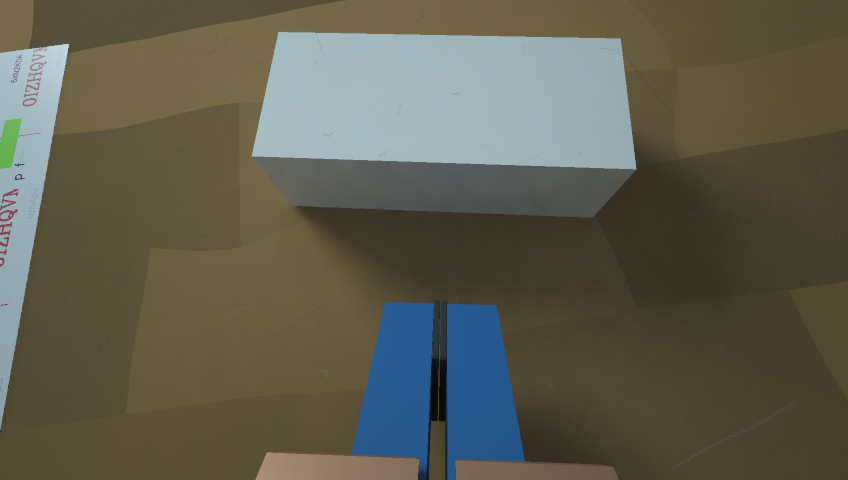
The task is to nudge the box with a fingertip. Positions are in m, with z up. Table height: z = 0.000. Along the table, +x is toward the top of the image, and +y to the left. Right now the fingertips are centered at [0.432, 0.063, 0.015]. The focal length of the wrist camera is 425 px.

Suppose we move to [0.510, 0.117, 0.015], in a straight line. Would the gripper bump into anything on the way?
Yes.

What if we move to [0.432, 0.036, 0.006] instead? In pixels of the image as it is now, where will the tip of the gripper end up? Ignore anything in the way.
[546, 333]

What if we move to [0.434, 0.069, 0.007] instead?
[416, 323]

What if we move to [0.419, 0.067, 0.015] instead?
[426, 387]

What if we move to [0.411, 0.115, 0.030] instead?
[168, 427]
